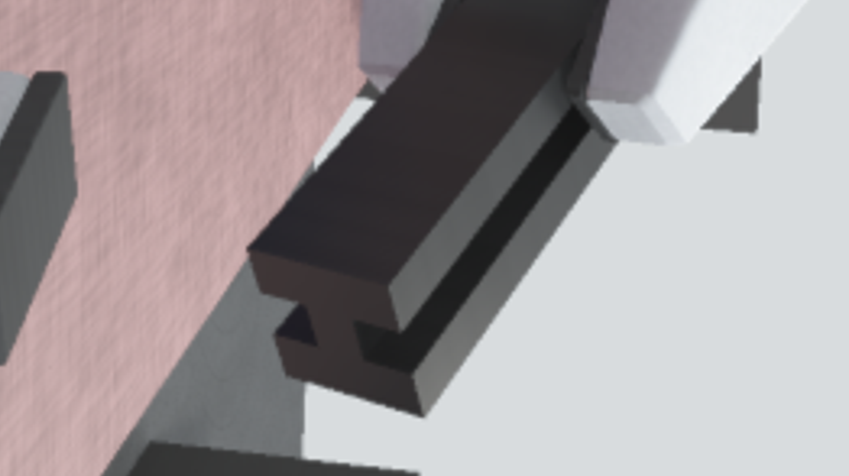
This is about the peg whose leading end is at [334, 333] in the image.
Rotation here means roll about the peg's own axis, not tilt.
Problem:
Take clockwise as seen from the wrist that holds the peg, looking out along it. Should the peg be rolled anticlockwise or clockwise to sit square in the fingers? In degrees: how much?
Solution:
clockwise, 5 degrees

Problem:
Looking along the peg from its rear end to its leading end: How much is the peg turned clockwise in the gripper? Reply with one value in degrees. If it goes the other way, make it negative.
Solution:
-5
